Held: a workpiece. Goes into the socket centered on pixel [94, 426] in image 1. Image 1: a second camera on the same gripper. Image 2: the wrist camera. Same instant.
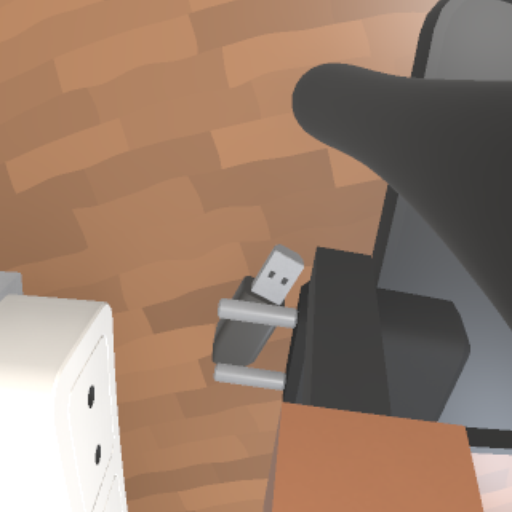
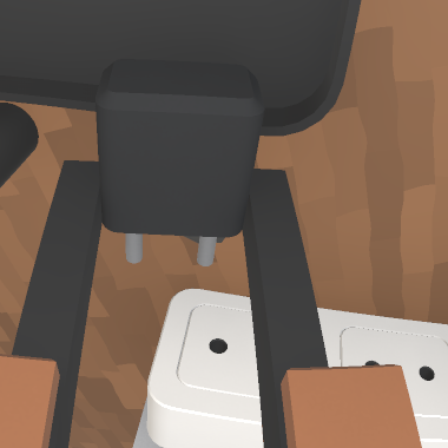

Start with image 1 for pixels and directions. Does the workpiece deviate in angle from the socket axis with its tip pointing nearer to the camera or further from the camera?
Further
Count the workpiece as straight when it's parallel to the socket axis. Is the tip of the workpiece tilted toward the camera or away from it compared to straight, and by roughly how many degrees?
Away from the camera, 2°
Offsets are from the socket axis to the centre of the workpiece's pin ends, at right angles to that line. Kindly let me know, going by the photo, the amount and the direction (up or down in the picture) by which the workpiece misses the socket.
Up, 24 mm
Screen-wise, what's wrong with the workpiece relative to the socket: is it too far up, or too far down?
It's too far up on the screen.
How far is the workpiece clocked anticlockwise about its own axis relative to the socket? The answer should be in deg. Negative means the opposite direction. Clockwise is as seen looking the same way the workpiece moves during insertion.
11
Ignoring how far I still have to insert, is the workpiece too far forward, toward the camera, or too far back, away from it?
It's too far forward.
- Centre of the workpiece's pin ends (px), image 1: (216,341)
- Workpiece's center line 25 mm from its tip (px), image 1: (325,356)
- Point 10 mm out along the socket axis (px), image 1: (132,431)
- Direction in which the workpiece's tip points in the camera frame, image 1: [-0.99, -0.14, -0.09]
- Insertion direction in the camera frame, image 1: [-0.99, -0.10, -0.13]
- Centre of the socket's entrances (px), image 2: (249,351)
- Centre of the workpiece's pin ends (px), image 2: (169,260)
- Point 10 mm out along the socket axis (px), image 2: (254,331)
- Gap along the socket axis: 30 mm
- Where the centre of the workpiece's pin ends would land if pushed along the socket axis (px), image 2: (165,328)
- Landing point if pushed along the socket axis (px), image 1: (90,328)
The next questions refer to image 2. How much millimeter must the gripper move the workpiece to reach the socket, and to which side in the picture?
26 mm to the right
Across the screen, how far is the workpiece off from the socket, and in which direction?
26 mm to the left
